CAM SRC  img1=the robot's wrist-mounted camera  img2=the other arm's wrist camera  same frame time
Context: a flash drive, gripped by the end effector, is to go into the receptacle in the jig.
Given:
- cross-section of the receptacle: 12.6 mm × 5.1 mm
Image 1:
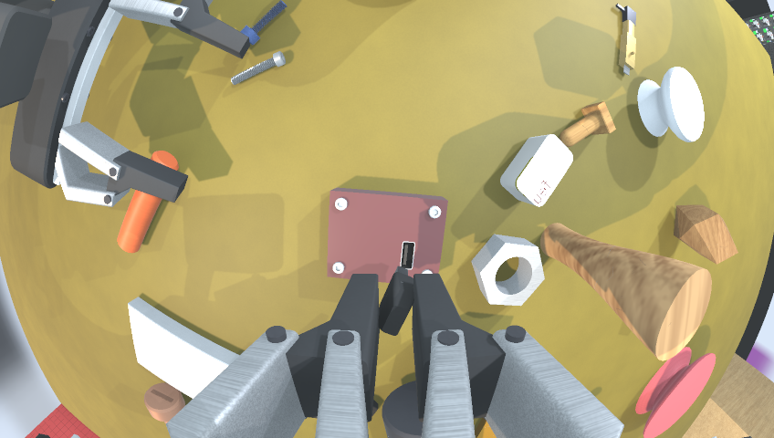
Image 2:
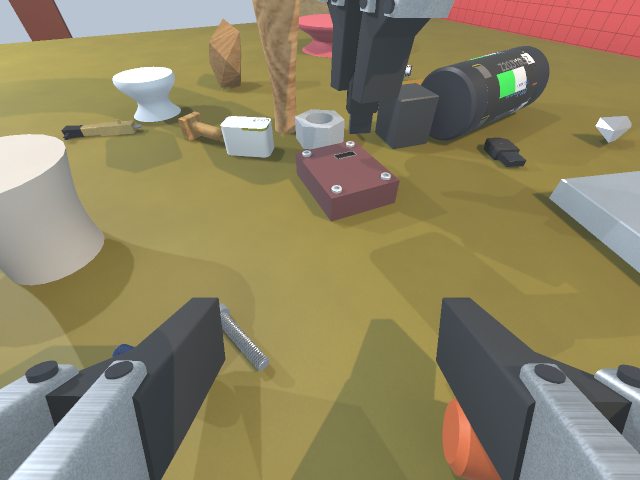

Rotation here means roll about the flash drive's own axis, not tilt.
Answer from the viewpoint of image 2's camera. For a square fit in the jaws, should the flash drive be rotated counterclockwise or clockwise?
counterclockwise

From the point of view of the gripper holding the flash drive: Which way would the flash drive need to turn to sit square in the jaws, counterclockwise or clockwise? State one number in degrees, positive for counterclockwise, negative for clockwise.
22
